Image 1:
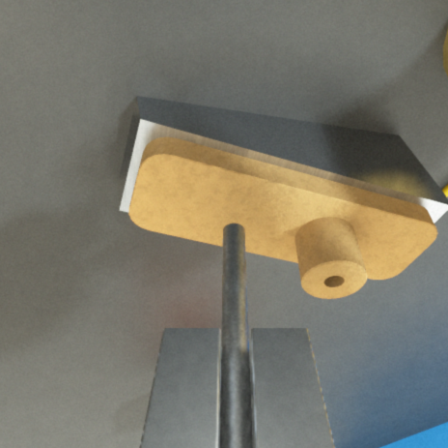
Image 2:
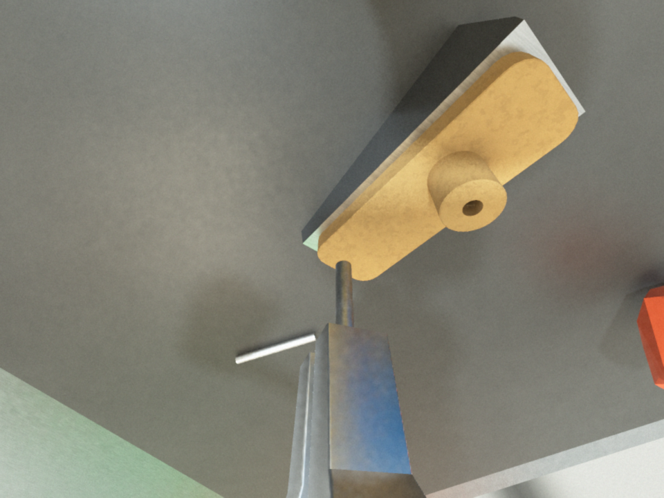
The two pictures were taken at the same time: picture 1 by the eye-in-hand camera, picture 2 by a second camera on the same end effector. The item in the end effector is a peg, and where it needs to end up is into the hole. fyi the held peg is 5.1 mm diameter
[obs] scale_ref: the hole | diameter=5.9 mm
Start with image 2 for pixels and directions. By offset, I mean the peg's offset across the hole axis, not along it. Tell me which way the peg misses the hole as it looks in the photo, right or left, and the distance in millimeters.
Left, 41.7 millimeters
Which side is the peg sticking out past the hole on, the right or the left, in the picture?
left
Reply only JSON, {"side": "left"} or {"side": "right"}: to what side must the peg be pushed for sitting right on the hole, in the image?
{"side": "right"}
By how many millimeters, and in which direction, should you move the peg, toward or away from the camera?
5.0 mm toward the camera
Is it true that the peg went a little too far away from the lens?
Yes
